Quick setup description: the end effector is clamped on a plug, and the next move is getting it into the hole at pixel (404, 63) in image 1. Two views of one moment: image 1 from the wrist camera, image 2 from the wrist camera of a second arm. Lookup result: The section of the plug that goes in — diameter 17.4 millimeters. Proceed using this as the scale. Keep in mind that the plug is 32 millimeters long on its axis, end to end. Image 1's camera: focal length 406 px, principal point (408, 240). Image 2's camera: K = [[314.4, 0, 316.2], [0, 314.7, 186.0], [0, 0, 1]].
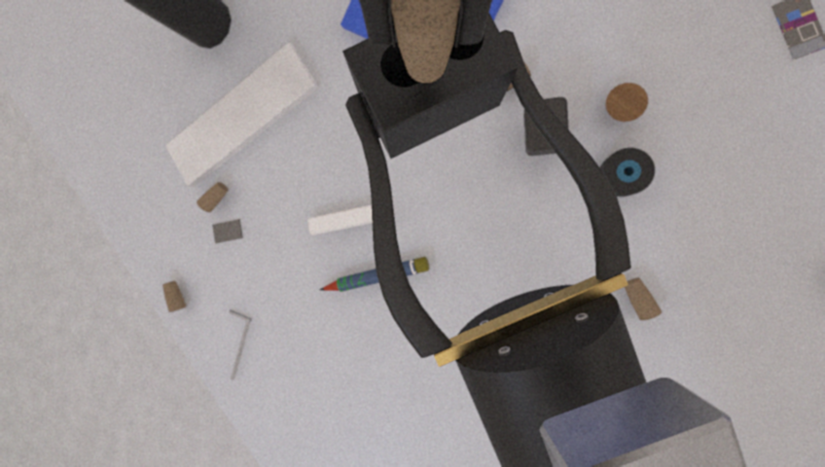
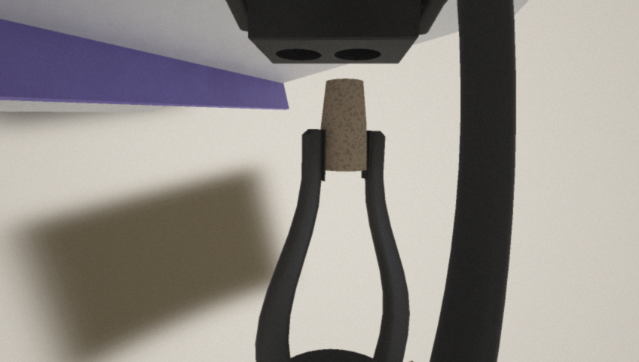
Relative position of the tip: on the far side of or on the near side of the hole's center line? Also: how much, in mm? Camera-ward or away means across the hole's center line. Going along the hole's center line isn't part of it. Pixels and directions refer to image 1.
near side, 6 mm
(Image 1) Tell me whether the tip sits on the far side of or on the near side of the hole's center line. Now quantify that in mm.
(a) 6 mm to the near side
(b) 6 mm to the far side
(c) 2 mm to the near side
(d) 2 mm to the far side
a
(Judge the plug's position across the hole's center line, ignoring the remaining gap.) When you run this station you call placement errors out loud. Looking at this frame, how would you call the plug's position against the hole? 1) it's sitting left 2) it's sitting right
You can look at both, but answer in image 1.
2
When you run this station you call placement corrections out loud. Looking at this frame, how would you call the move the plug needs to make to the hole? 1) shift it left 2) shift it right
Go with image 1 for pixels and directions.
1
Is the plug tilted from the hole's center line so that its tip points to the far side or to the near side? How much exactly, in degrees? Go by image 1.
0°
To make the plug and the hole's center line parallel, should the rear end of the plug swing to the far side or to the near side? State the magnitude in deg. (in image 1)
0°
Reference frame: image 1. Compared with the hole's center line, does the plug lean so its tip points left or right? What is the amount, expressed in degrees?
right, 1°
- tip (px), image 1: (426, 63)
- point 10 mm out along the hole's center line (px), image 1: (403, 49)
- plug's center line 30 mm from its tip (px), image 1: (425, 8)
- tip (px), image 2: (344, 81)
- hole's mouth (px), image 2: (357, 54)
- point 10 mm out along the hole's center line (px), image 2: (356, 81)
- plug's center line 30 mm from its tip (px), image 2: (342, 162)
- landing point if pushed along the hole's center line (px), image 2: (345, 48)
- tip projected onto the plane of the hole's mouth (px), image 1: (425, 78)
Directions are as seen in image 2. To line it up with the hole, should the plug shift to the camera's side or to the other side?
the other side
